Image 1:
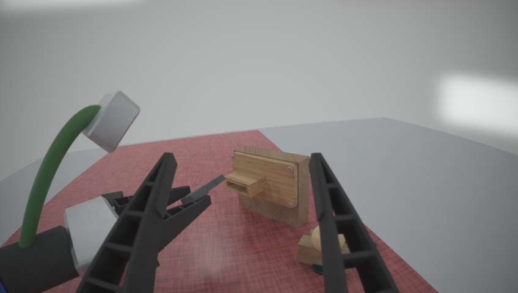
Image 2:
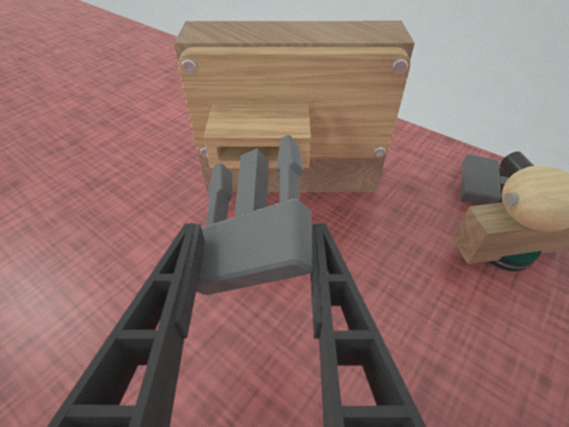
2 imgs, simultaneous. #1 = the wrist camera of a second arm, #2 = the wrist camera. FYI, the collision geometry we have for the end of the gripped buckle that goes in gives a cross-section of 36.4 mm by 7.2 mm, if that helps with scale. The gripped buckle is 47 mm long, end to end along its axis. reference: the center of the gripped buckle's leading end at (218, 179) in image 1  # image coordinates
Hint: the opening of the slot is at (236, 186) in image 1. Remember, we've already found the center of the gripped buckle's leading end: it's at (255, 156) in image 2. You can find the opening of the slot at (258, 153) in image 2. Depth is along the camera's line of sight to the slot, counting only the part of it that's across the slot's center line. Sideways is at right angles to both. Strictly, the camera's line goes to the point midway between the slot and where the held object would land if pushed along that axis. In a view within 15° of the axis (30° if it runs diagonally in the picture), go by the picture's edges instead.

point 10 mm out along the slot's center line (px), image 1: (231, 189)
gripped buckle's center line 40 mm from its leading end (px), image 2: (247, 259)
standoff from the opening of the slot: 29.6 mm
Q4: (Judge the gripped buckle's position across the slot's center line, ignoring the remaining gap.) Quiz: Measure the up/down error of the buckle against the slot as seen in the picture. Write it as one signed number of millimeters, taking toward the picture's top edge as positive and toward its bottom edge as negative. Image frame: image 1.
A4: +18.0 mm
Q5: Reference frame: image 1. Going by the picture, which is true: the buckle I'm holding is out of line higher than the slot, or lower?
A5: higher
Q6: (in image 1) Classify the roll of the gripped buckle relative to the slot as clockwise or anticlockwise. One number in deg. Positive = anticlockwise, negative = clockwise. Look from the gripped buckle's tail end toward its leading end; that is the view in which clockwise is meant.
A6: 31
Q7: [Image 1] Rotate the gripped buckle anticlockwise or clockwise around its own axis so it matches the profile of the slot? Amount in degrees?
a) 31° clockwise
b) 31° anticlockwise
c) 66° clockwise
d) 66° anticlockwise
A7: a
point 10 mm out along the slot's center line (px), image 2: (257, 167)
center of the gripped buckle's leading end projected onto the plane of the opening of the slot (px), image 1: (235, 171)
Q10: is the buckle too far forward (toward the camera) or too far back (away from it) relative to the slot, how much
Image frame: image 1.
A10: too far forward, 12.4 mm
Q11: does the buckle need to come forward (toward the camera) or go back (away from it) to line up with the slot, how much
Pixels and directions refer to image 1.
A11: back, 12.4 mm
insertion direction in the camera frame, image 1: [0.64, -0.25, 0.73]
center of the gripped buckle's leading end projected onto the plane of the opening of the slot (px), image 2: (259, 111)
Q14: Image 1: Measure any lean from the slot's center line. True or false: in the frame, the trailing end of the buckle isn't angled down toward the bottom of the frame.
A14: False
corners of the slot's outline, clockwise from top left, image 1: (226, 180), (246, 187), (247, 193), (227, 186)
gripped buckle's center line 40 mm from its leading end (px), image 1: (191, 198)
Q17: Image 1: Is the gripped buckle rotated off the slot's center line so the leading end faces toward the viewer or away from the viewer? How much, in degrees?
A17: toward, 6°
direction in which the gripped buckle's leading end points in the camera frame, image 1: [0.63, -0.43, 0.65]
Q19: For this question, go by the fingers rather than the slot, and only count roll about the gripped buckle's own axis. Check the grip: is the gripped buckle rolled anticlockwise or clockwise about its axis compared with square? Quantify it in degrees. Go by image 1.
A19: anticlockwise, 31°
